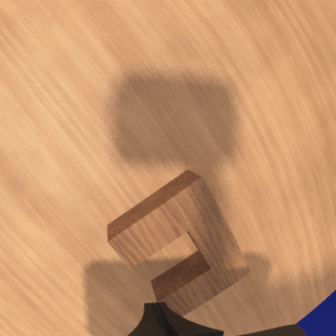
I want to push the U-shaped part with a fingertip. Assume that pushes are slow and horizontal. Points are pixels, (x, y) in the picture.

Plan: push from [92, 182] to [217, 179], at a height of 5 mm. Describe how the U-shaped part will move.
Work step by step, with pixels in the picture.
In the picture, it goes mostly right.
The center of mass is at [187, 246]. Projected to the push's height, it's at [183, 241].
The push's line passes above the center of mass.
Pushing right, above the center of mass, turns it clockwise.
Answer: It slides, and turns clockwise by about 30° (seen from above).
